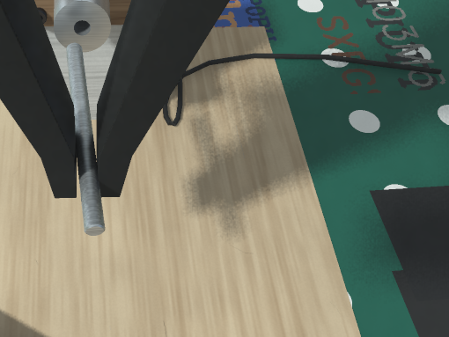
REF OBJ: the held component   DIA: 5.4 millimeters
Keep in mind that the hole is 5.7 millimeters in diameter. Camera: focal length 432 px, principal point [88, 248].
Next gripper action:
Swing the held component's rear end 4 degrees left, pivoting on its tip. Move the held component 2.8 mm right and 0.9 mm toward the camera. Then push it straight in.
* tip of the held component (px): [74, 49]
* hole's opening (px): [82, 28]
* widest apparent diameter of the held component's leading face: 16 px
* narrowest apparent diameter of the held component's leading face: 14 px
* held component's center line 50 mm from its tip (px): [87, 167]
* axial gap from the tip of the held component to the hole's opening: 9.4 mm
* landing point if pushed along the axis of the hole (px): [73, 30]
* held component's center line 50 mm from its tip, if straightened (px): [74, 171]
